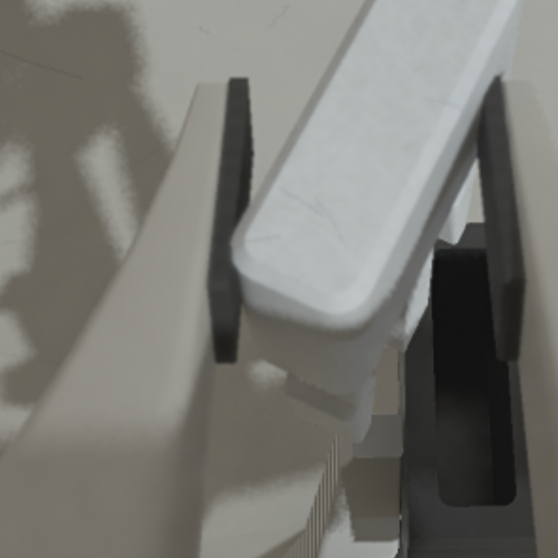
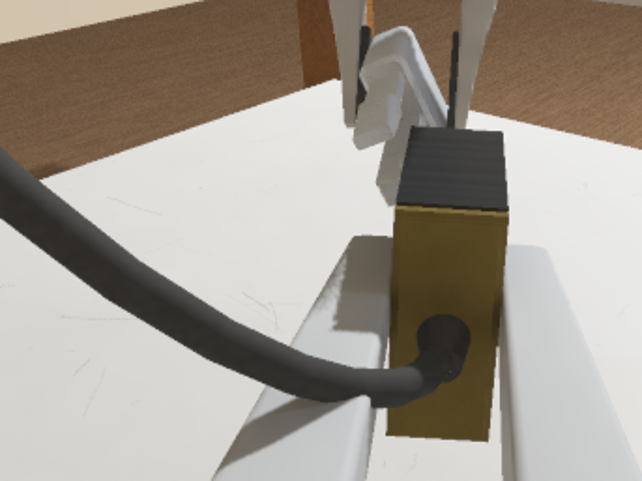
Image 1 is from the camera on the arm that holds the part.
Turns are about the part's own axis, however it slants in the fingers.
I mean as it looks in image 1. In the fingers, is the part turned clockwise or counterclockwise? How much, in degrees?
Clockwise, 26 degrees
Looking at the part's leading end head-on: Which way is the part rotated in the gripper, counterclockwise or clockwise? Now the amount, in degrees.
Counterclockwise, 26 degrees
